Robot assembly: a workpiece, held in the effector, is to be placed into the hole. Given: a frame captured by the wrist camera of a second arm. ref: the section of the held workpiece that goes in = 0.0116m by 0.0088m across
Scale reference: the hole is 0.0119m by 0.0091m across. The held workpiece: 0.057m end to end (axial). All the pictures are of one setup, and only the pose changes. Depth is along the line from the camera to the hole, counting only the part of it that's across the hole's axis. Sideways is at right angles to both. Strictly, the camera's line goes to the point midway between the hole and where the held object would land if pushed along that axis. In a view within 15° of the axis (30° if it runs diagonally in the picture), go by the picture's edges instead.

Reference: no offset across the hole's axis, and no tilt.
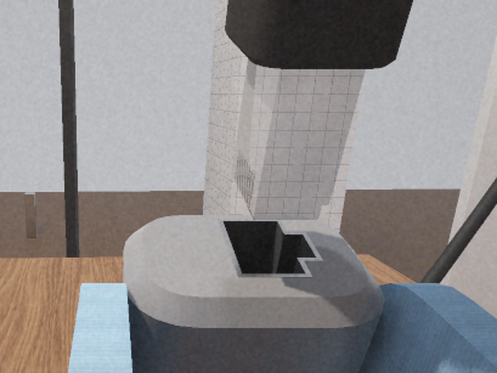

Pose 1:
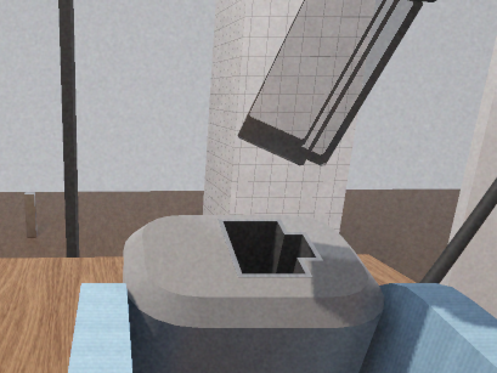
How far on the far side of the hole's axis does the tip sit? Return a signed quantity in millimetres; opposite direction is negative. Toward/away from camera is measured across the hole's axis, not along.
-1.2

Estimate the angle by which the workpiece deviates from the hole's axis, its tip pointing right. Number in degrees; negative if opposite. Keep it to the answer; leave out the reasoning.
-18

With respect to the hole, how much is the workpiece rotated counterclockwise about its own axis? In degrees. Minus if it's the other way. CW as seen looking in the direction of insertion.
-20

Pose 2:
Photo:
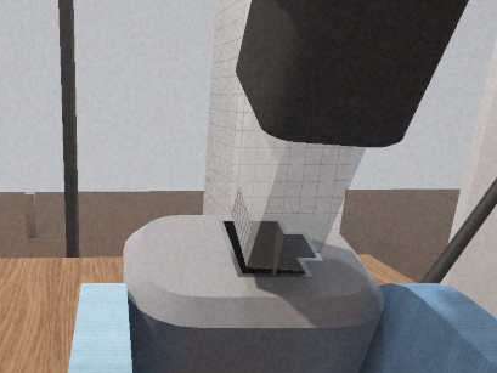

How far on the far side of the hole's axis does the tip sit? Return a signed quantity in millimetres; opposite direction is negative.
-2.0

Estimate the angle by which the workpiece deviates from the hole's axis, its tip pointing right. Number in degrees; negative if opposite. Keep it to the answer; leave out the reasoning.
-6

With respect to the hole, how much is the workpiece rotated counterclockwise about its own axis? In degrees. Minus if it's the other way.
0

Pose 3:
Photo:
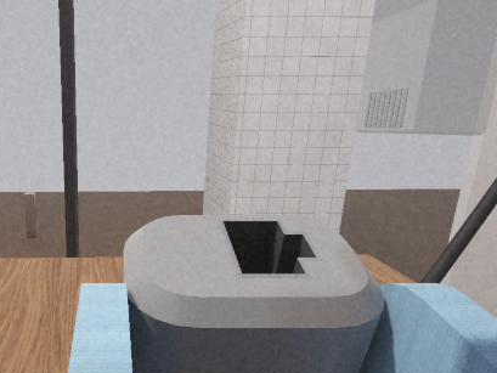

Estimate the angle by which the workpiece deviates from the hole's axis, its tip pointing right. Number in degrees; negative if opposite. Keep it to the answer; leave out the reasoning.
+6

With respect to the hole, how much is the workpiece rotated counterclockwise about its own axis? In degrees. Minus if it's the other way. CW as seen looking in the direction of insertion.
0
